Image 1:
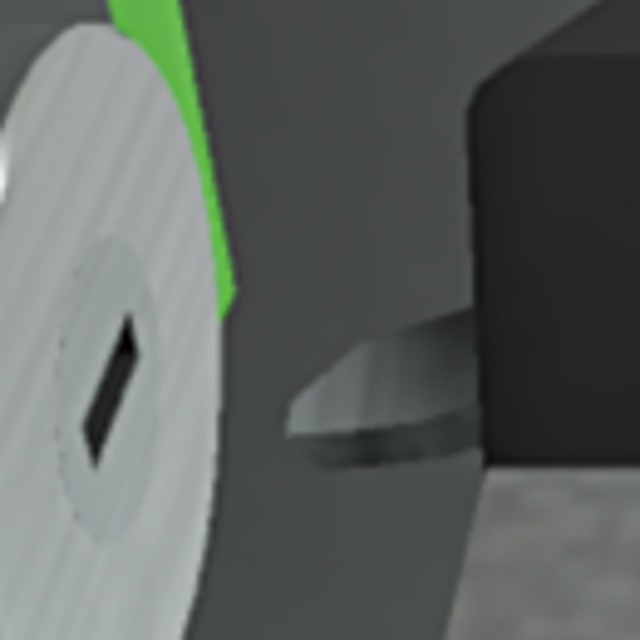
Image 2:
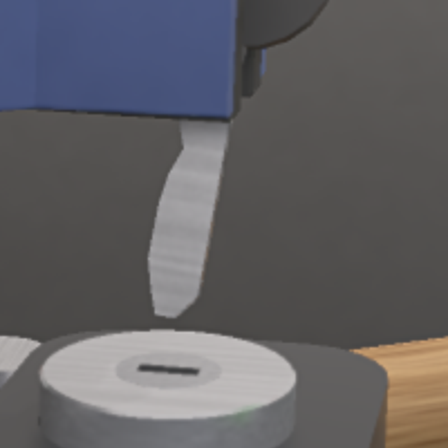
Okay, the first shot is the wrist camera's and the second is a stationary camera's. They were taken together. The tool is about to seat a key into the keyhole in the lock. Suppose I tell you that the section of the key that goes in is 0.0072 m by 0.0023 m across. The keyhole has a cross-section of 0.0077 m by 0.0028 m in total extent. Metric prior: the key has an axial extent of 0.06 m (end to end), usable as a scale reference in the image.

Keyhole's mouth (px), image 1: (110, 389)
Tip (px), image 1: (302, 436)
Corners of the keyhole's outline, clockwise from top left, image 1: (127, 307), (140, 354), (93, 474), (79, 426)
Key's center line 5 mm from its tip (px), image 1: (407, 401)
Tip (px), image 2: (165, 316)
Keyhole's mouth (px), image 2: (168, 370)
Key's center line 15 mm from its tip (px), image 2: (188, 194)
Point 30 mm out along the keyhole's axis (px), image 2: (175, 133)
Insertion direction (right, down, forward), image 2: [-0.04, 0.99, 0.16]
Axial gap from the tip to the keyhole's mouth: 7.8 mm
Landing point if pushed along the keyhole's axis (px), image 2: (163, 377)
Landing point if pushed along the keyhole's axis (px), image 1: (123, 437)
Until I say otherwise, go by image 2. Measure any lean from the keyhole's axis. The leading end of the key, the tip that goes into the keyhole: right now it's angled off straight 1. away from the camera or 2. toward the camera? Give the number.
2
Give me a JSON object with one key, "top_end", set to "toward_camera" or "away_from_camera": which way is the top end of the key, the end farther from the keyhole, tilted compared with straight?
{"top_end": "away_from_camera"}
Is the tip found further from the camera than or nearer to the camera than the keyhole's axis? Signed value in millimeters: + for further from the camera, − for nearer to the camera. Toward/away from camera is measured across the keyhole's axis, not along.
-2.7
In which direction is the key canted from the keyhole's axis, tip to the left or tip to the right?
Left
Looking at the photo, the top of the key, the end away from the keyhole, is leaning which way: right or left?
right
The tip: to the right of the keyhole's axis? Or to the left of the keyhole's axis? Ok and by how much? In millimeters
0.6 mm left
